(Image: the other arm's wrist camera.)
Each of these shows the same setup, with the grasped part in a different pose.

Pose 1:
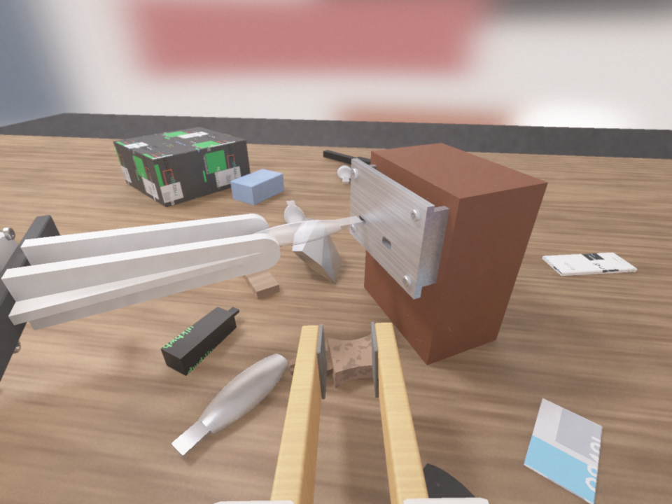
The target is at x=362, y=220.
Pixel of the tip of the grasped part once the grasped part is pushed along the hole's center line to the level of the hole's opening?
x=362, y=220

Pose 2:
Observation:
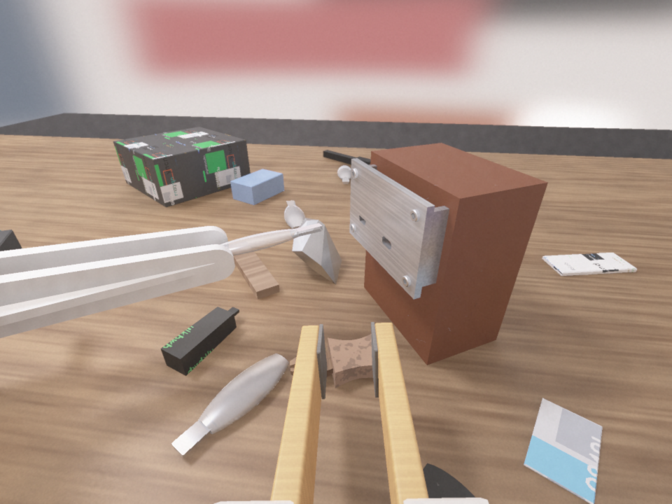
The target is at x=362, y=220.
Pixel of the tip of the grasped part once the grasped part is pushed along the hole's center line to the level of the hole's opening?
x=360, y=219

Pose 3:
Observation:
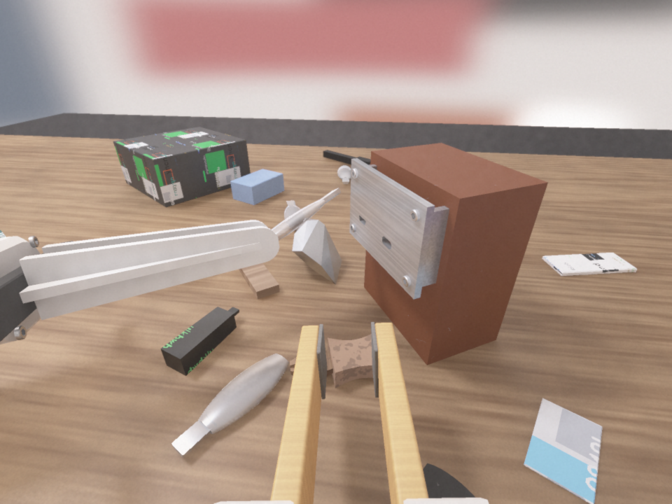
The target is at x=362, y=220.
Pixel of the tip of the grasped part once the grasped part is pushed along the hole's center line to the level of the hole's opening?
x=344, y=190
